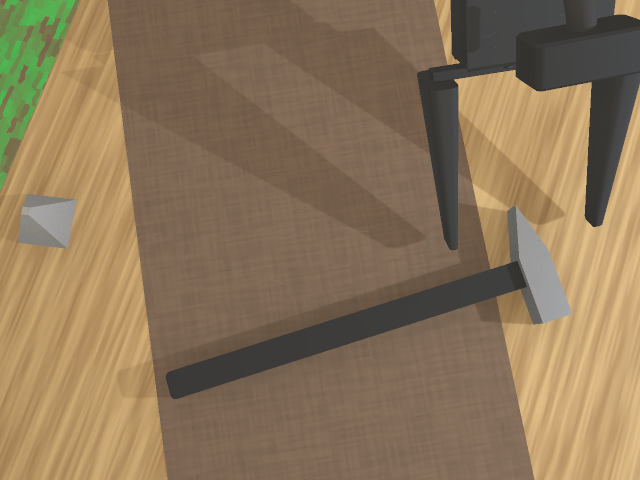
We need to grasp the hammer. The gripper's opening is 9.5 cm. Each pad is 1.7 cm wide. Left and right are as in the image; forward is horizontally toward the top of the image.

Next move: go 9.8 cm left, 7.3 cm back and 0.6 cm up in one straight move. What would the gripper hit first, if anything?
The hammer
